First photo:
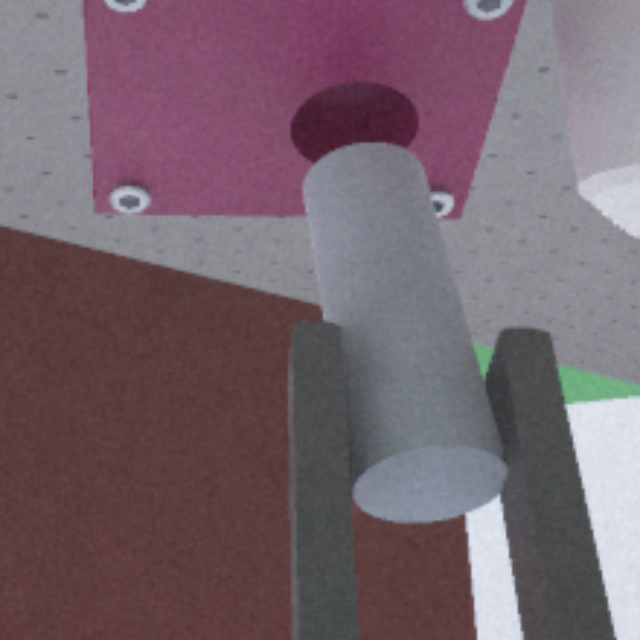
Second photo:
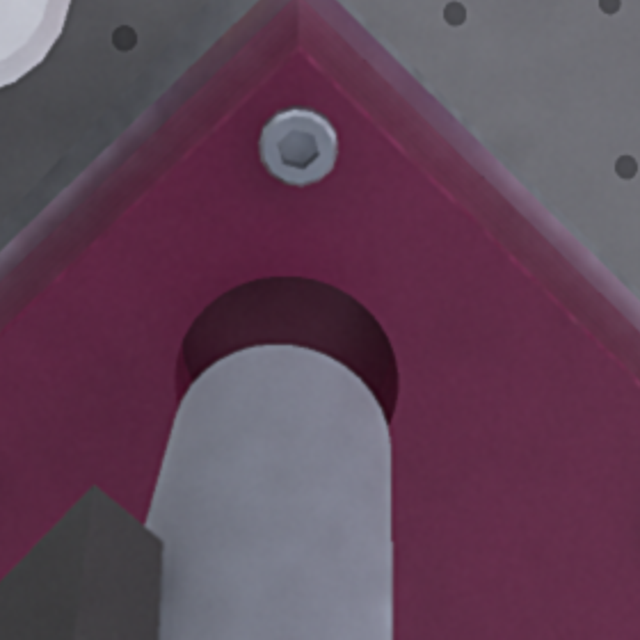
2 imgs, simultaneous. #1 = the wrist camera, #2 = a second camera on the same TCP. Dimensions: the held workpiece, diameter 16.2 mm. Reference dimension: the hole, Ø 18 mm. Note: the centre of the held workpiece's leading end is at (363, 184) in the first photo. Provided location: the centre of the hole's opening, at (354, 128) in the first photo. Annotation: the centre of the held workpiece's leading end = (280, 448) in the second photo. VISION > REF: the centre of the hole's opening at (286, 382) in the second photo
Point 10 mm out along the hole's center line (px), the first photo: (362, 182)
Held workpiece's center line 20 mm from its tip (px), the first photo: (391, 310)
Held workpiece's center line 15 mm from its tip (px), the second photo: (267, 549)
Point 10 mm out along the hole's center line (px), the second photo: (285, 438)
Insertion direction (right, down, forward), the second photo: [0.05, -0.17, 0.98]
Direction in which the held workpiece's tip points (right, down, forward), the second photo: [0.10, -0.16, 0.98]
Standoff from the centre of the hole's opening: 1.09 cm
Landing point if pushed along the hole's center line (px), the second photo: (281, 386)
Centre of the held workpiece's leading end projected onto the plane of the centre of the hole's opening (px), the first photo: (354, 125)

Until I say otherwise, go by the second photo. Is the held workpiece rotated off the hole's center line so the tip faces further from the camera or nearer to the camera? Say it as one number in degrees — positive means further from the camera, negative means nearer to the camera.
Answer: +1

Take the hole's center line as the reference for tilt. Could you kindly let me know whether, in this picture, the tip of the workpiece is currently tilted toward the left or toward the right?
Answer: The tip is tilted toward the right.

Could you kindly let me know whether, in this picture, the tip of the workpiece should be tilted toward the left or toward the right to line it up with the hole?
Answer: The tip should be tilted toward the left.

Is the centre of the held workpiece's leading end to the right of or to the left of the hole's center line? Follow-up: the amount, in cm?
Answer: Left, 0.04 cm

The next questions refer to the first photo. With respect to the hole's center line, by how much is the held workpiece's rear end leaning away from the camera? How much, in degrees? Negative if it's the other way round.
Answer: -1
